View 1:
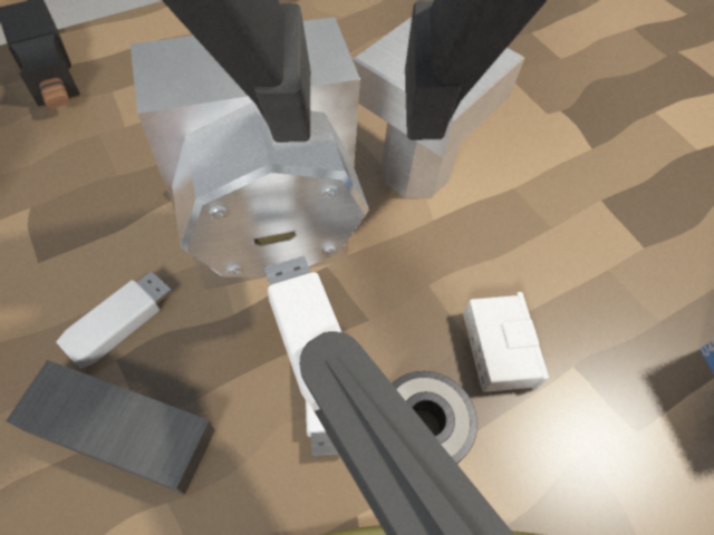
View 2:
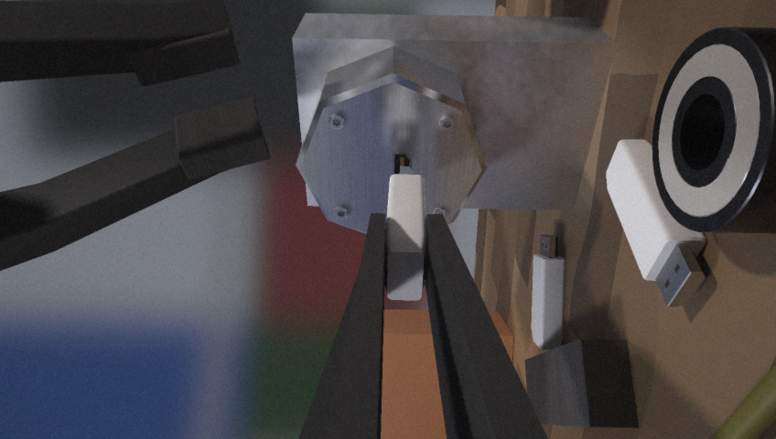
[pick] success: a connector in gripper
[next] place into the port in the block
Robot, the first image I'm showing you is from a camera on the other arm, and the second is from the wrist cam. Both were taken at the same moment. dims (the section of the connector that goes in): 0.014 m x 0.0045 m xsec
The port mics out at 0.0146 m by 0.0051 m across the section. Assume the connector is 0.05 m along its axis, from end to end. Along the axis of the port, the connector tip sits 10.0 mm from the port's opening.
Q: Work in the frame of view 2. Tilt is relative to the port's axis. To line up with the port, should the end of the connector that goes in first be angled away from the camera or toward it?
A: toward
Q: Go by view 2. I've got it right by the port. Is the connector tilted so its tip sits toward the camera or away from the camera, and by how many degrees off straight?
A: Tip away from the camera, 6°
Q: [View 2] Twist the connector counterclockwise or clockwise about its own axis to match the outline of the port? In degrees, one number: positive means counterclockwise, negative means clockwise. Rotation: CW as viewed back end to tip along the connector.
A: 0
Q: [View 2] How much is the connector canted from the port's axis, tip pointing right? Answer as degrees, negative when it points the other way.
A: +1
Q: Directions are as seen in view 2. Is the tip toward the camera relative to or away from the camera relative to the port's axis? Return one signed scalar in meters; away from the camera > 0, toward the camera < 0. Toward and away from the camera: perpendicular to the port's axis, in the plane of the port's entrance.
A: -0.001
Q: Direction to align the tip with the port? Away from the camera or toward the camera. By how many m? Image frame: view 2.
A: away, 0.001 m
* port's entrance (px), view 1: (275, 238)
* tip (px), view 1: (284, 264)
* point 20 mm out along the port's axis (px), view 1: (287, 288)
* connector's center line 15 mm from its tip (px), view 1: (298, 301)
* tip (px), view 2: (406, 185)
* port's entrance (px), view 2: (401, 173)
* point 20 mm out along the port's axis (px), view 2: (402, 206)
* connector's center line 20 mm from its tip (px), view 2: (405, 216)
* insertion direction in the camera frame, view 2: [0.01, -0.58, 0.82]
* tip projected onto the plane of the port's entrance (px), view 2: (405, 170)
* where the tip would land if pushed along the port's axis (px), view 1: (278, 240)
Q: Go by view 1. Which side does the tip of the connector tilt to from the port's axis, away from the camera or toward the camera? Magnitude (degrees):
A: away, 1 degree
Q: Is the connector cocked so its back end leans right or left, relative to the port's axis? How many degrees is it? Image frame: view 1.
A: right, 6 degrees
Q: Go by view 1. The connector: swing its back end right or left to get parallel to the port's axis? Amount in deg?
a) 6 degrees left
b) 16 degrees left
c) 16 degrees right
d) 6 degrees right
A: a
